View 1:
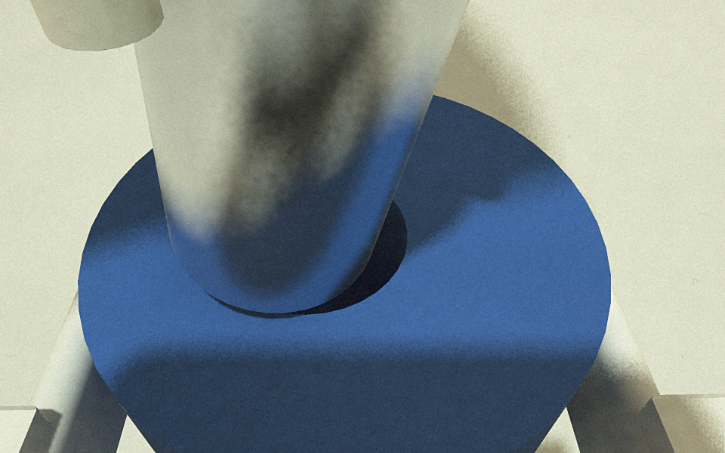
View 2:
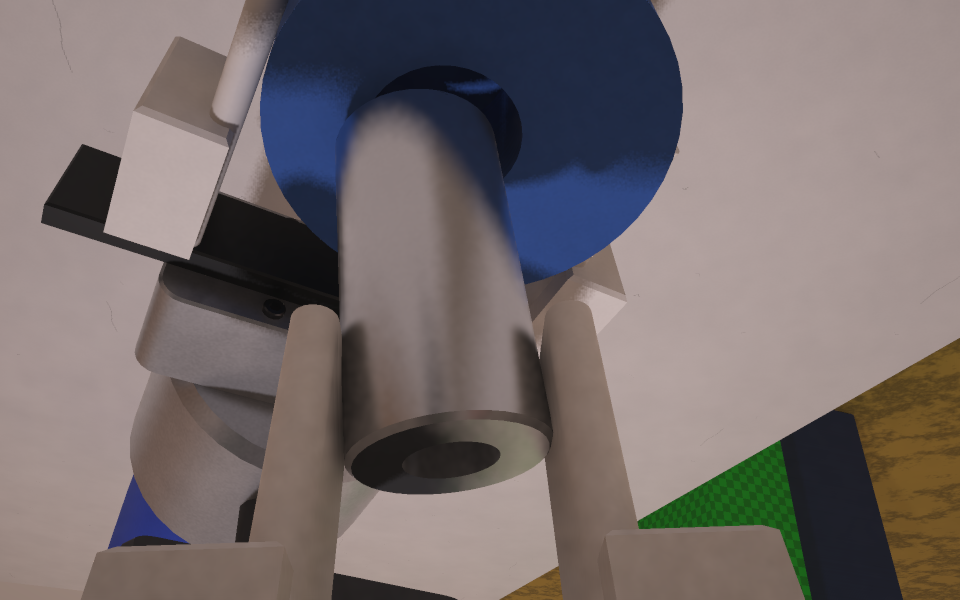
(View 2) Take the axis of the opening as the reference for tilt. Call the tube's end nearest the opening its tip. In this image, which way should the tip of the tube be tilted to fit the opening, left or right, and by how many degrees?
Right, 5 degrees
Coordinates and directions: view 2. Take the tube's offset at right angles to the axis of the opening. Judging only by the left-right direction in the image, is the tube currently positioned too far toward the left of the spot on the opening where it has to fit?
Yes
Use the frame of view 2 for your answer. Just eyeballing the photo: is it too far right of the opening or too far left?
It's too far left.
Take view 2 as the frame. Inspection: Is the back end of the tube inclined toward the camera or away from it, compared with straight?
The back end is inclined 11° away from the camera.
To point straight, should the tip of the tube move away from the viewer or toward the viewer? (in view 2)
away
